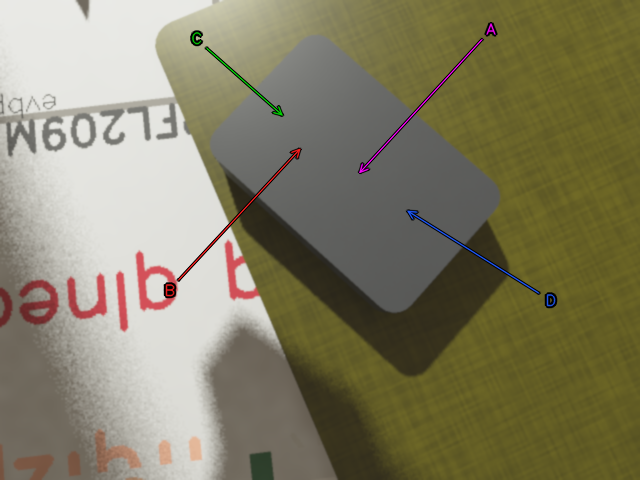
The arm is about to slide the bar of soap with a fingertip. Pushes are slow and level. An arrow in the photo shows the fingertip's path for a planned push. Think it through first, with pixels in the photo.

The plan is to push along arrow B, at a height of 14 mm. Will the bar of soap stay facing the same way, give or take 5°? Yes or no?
Center of mass: (352, 178)
Path: (178, 280) to (299, 149)
Looking along the push, its line passes 19 mm left of the center of mass.
Pushing on the left turns it clockwise.
Answer: No
